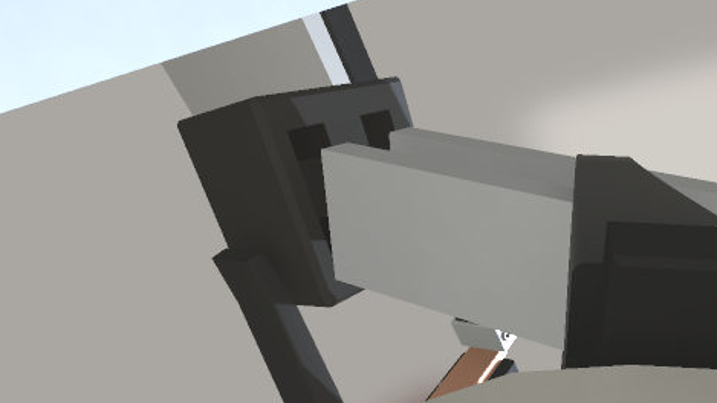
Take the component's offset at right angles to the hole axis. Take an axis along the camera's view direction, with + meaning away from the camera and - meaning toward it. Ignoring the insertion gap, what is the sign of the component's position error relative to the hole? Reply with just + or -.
-
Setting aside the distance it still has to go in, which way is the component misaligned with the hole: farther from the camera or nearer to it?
Nearer
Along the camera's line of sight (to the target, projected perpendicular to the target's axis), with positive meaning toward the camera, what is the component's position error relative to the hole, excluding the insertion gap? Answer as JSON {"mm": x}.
{"mm": 10.5}
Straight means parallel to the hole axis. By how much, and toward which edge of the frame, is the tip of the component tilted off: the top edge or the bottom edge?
16° toward the top edge
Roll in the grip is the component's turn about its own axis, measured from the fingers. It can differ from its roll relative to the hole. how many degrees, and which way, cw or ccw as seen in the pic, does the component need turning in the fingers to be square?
5° ccw
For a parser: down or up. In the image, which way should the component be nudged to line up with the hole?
up
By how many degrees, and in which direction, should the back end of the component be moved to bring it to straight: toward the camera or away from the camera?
10°, toward the camera
